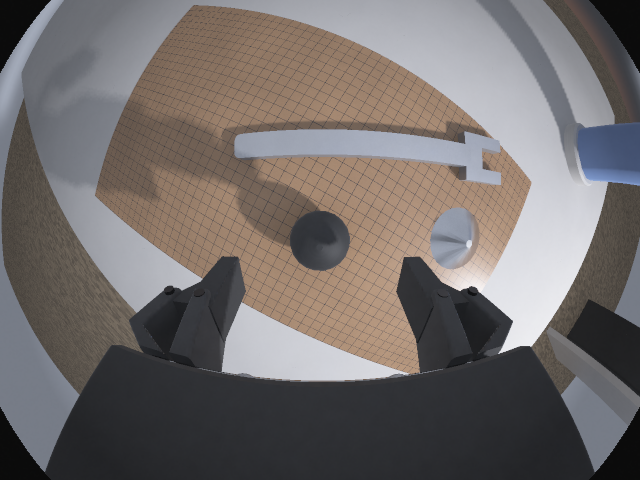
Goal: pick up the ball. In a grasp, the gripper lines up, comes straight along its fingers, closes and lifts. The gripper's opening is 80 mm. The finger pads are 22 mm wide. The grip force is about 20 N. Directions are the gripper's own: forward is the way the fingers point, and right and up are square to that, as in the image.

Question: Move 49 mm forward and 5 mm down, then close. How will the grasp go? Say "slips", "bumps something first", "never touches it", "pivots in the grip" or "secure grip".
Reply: secure grip
